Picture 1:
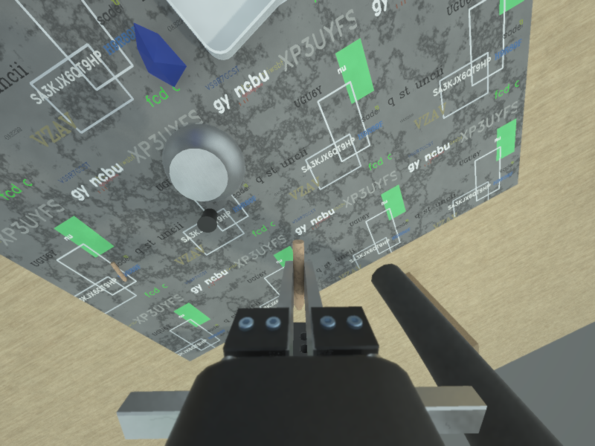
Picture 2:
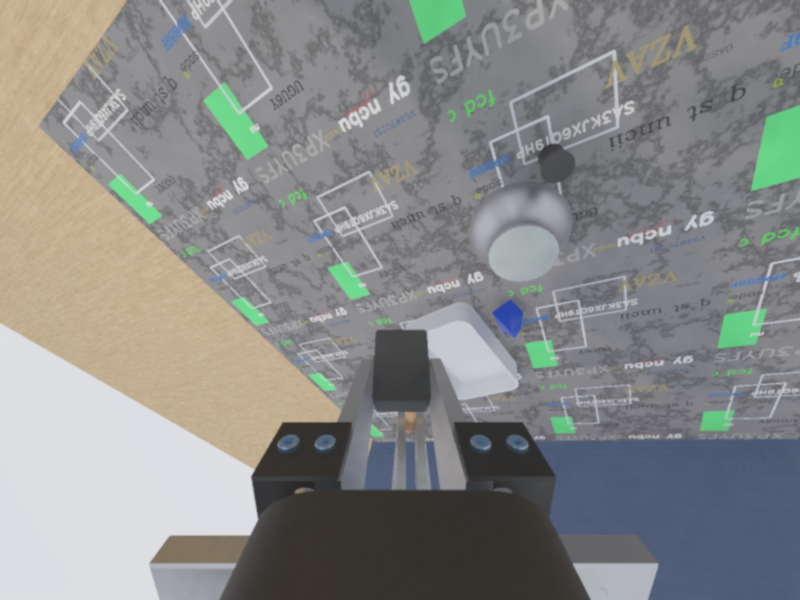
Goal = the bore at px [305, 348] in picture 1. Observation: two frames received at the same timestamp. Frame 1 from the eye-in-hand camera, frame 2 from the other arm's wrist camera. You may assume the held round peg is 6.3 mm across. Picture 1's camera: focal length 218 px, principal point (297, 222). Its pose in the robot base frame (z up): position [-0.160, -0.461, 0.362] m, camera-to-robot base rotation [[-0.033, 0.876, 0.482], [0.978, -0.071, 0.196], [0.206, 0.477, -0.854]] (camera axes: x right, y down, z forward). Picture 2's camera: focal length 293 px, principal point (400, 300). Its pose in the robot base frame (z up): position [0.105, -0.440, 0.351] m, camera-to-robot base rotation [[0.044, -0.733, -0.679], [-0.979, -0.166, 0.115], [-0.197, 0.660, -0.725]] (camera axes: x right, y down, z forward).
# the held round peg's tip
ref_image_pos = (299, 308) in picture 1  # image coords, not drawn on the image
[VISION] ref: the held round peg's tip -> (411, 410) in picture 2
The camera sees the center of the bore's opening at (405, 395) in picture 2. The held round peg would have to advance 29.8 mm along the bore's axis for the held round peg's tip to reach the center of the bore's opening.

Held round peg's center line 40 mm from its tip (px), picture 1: (298, 248)
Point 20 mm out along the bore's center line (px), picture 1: (305, 322)
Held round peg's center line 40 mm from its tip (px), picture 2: (409, 426)
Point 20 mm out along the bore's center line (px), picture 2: (405, 407)
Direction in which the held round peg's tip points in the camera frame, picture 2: [0.00, -0.57, -0.82]
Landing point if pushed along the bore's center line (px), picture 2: (413, 394)
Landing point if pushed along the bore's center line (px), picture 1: (299, 347)

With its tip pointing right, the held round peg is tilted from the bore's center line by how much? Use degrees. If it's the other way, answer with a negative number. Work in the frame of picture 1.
0.0

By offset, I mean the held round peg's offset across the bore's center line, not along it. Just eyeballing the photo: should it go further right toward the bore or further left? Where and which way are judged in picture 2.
It should go further left.

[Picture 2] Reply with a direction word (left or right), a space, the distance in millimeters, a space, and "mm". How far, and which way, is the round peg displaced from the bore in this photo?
right 3.4 mm
